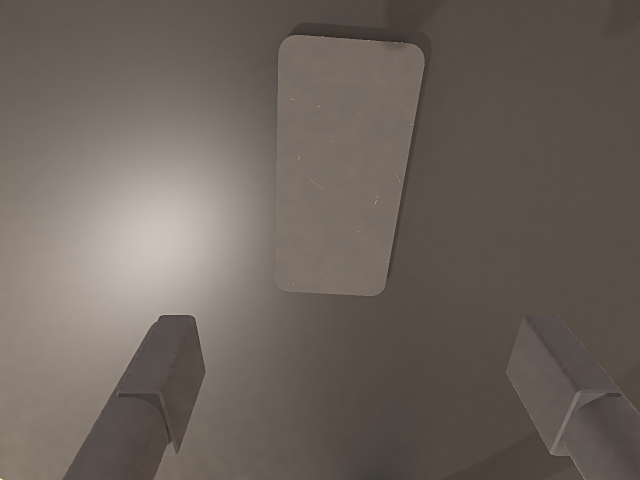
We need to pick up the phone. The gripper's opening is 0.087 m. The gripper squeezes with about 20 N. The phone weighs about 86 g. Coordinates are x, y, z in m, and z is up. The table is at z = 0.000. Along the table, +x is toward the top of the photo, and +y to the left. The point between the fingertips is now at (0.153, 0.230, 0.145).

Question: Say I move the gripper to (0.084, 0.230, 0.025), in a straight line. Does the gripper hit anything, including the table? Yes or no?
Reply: No
